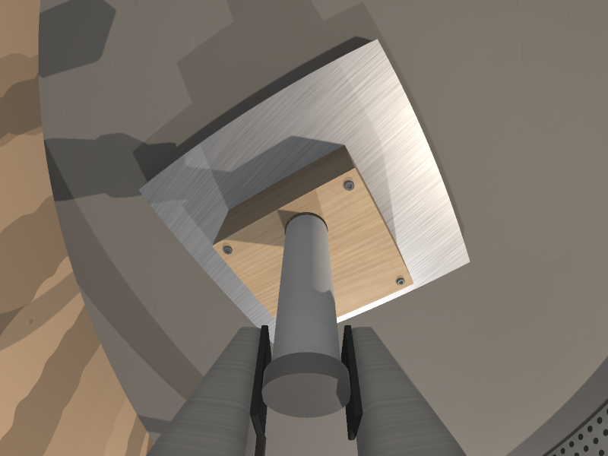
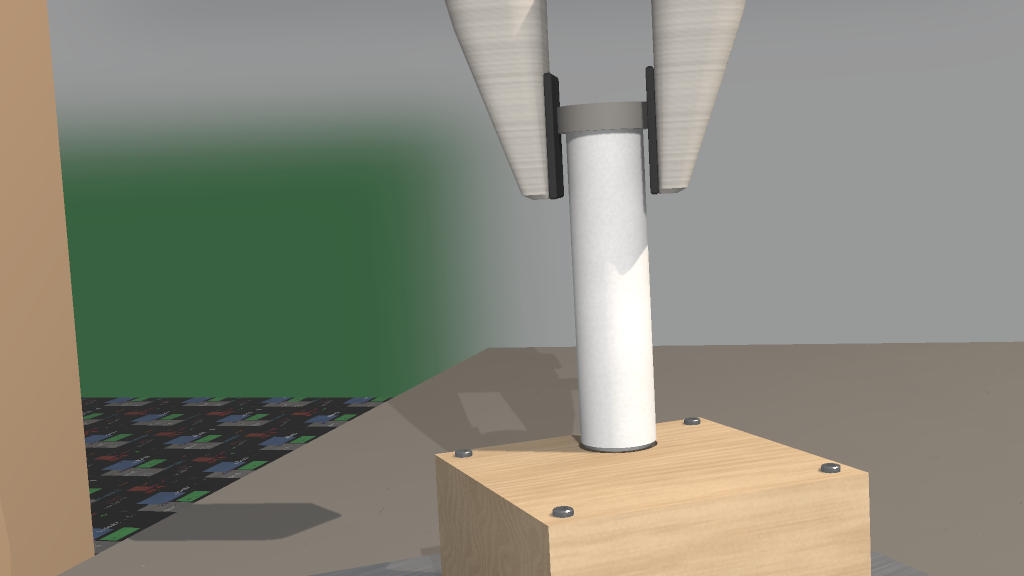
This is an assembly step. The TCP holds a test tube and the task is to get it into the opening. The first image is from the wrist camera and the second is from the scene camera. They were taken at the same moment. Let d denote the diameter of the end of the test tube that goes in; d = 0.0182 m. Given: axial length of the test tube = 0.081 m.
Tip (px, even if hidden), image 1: (306, 232)
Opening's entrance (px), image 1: (306, 231)
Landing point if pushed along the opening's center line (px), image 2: (618, 444)
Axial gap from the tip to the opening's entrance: 0 mm
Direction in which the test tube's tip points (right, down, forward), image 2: [0.05, 0.99, 0.09]
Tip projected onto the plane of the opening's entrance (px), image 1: (306, 232)
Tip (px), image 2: (618, 443)
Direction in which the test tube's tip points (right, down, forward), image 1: [0.00, -0.49, 0.87]
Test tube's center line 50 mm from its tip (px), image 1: (306, 312)
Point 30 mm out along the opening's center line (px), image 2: (612, 320)
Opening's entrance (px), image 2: (617, 444)
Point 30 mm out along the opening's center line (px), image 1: (306, 272)
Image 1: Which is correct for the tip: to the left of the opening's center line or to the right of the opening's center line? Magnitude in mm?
0 mm
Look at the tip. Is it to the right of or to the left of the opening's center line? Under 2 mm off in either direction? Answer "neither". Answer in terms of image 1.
neither
